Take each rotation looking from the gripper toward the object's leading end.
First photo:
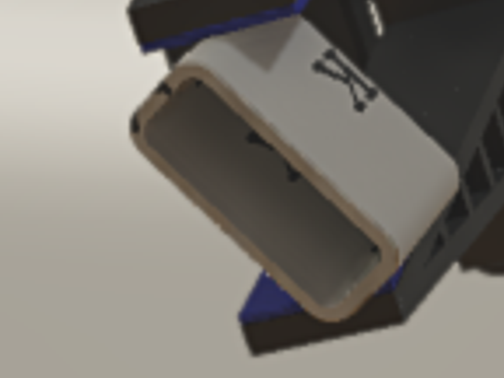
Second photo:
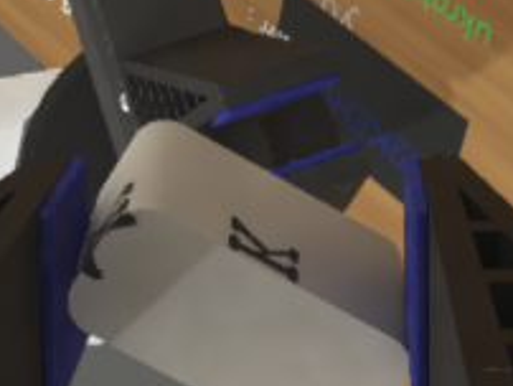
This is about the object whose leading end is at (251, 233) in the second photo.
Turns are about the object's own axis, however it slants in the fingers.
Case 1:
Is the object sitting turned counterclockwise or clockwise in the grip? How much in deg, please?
32° clockwise
